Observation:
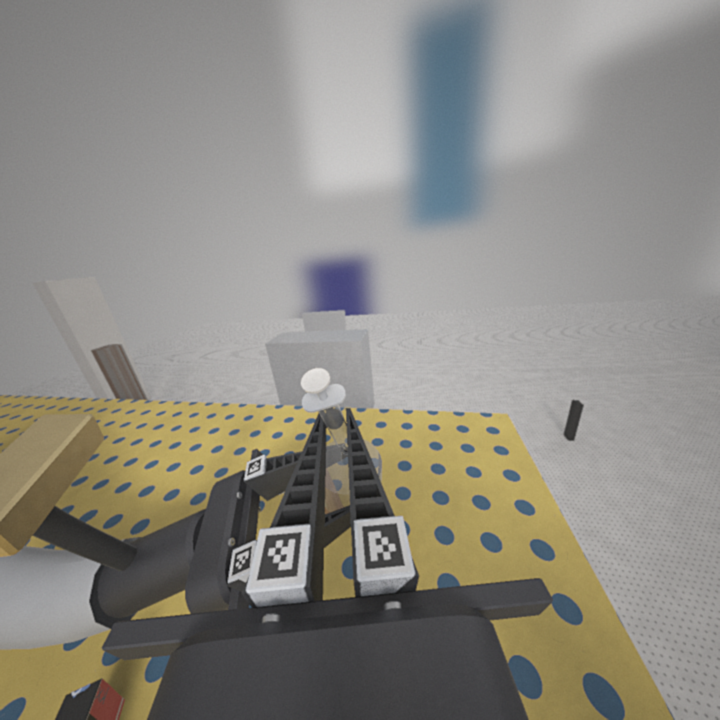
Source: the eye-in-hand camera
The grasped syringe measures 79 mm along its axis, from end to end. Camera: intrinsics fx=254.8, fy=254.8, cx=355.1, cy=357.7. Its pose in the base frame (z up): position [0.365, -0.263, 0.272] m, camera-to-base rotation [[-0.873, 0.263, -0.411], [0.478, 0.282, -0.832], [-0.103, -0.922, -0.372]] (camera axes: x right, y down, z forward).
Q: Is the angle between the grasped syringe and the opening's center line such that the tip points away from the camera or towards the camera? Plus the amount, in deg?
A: Away, 15.6°

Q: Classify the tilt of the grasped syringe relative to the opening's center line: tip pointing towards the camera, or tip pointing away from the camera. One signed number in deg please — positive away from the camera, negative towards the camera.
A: 15.6

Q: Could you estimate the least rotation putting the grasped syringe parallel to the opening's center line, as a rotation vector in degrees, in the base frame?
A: [10, -14, 2]

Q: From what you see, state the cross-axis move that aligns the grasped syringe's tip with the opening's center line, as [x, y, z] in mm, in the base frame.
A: [-0.2, 0.0, 0.0]

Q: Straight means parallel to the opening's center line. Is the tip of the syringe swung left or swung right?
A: It's swung right.

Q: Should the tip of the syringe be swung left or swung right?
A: It should be swung left.
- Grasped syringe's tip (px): (347, 447)
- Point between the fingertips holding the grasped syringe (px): (336, 417)
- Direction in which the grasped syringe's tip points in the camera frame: [0.17, 0.66, 0.73]
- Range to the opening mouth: 19.0 cm
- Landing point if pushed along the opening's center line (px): (347, 448)
